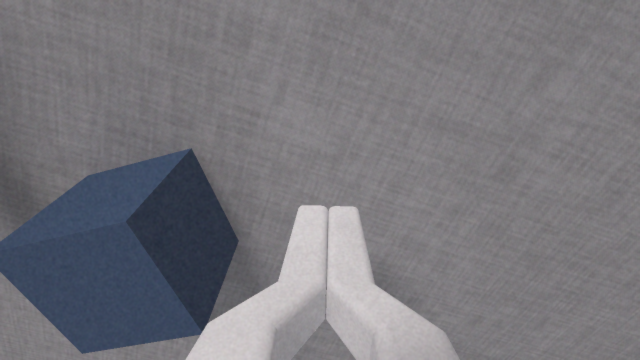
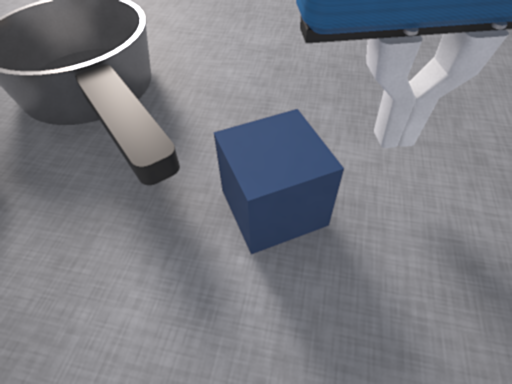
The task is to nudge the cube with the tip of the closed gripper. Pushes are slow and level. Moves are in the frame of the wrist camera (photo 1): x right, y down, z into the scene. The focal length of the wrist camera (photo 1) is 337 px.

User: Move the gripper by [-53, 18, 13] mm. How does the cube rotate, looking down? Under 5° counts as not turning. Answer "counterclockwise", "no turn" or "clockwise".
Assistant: clockwise

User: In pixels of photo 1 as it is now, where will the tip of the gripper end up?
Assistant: [173, 273]

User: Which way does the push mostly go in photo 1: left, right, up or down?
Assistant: left

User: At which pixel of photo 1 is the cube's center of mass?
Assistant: [139, 246]

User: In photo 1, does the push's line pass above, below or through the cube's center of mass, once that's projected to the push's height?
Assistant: Below it

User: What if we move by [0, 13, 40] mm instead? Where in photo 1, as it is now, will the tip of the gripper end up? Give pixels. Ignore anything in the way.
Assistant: [325, 243]

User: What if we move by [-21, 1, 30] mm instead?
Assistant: [272, 217]

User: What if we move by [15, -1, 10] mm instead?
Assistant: [372, 219]

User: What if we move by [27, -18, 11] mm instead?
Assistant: [407, 169]

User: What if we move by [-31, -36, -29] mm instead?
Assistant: [192, 81]
